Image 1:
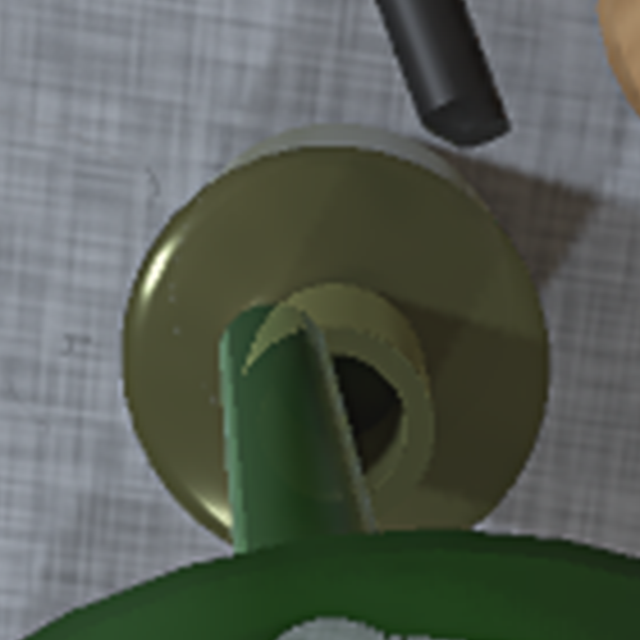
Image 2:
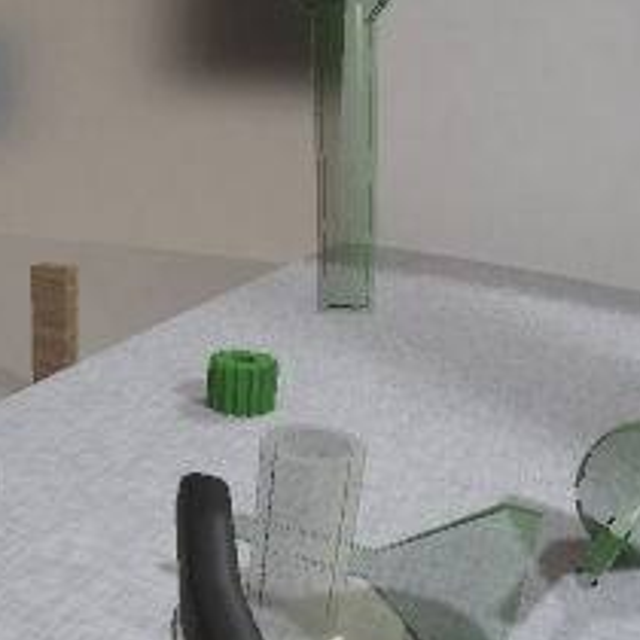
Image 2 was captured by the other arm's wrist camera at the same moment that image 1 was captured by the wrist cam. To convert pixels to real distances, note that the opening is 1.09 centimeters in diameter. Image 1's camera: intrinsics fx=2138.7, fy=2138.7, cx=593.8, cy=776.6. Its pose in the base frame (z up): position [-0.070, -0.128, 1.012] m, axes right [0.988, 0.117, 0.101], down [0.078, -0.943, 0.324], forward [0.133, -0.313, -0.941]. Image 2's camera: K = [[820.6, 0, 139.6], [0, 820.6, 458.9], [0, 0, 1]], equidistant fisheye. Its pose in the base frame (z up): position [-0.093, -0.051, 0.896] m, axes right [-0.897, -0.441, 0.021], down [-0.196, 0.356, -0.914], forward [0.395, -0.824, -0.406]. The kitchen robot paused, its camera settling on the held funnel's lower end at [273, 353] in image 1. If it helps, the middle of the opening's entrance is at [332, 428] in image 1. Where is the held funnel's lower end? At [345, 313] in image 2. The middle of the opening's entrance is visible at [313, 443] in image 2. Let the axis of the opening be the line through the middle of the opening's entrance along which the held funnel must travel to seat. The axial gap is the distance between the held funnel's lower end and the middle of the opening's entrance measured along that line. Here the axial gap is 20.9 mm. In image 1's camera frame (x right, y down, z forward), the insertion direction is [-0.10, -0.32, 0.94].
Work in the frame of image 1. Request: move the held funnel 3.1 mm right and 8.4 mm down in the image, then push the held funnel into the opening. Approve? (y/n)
No. Tilt the held funnel's rear end 5.4 degrees left and 16.1 degrees up in the image, pivoting on its tip. Then make that move, and guide it straight in.
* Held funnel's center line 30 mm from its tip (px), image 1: [313, 589]
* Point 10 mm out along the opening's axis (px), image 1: [330, 452]
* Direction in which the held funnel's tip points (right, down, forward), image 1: [-0.19, -0.57, 0.80]
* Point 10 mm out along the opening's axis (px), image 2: [321, 375]
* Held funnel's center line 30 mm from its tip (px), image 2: [345, 78]
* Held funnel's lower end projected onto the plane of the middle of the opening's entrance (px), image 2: [328, 470]
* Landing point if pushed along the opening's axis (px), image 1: [284, 314]

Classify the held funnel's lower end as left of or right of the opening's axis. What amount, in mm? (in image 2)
Right, 2.4 mm

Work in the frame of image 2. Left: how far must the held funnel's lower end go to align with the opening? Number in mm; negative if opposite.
2.4
